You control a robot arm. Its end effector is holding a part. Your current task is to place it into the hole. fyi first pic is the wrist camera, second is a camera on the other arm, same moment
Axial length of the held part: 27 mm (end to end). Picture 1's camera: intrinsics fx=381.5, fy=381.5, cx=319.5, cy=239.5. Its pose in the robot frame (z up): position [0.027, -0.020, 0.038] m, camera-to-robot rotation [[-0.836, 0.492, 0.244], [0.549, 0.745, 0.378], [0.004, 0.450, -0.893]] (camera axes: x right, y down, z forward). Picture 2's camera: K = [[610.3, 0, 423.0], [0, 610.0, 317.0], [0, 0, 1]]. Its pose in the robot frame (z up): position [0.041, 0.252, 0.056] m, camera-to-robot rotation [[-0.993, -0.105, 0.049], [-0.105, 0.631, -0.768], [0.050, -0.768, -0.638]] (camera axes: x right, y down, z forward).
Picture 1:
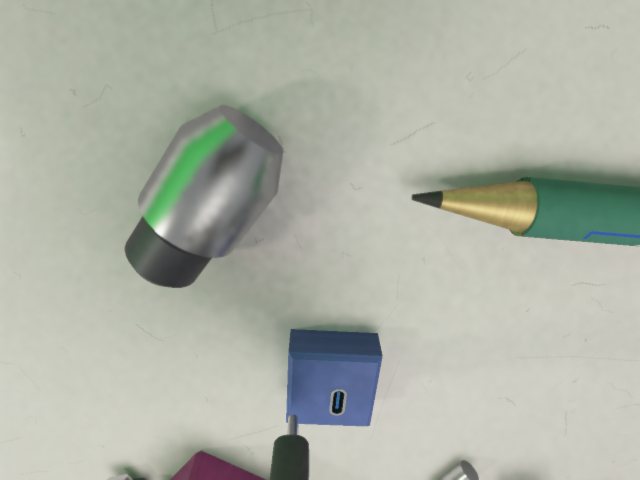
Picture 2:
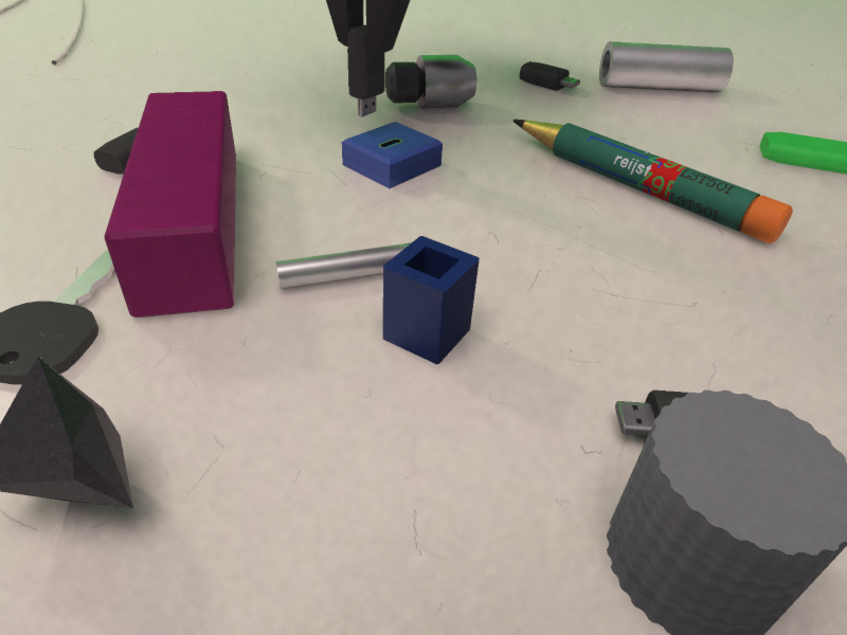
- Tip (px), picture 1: [293, 425]
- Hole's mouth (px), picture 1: [337, 402]
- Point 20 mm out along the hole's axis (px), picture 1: [342, 477]
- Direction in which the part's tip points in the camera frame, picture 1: [0.00, -0.45, 0.89]
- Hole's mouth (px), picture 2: [390, 143]
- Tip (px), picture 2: [367, 113]
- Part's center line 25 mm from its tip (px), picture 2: [366, 36]
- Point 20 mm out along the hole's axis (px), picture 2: [391, 84]
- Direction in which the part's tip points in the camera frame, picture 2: [-0.05, 0.77, 0.64]
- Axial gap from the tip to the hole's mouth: 0.007 m
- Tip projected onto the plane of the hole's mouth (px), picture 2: [367, 133]
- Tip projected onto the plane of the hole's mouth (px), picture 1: [295, 401]

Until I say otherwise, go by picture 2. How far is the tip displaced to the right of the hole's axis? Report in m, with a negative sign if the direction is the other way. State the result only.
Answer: -0.008

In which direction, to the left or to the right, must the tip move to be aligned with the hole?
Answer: Right

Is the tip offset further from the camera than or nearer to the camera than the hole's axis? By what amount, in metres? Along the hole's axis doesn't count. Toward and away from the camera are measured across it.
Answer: Further, 0.008 m

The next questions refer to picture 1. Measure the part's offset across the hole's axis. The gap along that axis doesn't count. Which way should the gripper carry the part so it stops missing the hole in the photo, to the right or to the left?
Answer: It should carry it to the right.

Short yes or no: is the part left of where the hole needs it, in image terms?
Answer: Yes

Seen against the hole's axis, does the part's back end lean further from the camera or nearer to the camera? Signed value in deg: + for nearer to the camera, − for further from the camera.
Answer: 0
